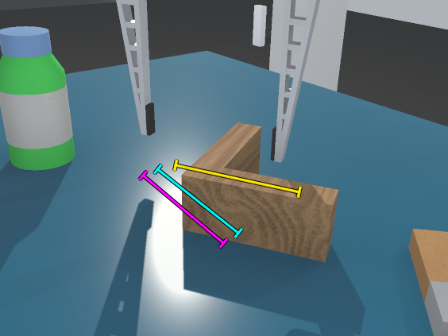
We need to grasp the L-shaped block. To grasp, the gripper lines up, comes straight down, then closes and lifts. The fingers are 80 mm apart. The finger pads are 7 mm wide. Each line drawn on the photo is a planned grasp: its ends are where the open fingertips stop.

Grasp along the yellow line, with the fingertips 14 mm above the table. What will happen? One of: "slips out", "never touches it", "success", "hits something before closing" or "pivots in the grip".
success
